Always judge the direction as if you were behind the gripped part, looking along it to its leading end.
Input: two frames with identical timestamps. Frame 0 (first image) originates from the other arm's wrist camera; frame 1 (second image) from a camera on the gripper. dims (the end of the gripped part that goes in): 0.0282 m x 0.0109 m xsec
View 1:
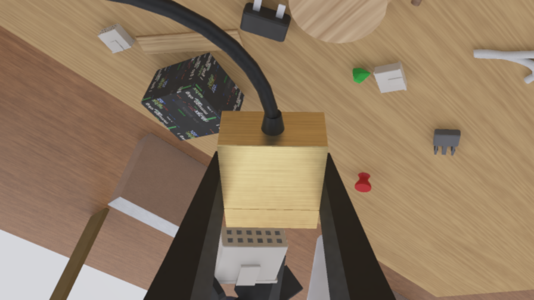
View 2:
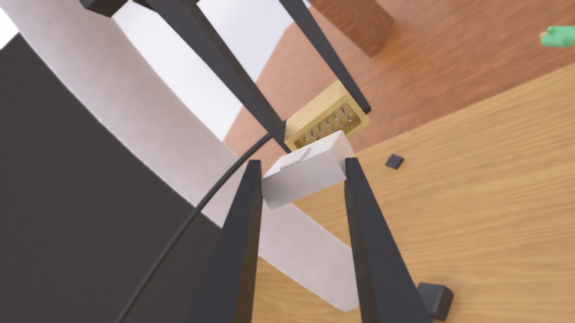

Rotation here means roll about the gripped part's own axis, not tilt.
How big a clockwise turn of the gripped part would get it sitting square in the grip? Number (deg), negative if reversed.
27.5

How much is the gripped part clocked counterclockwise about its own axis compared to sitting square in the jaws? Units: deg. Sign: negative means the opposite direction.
27.5
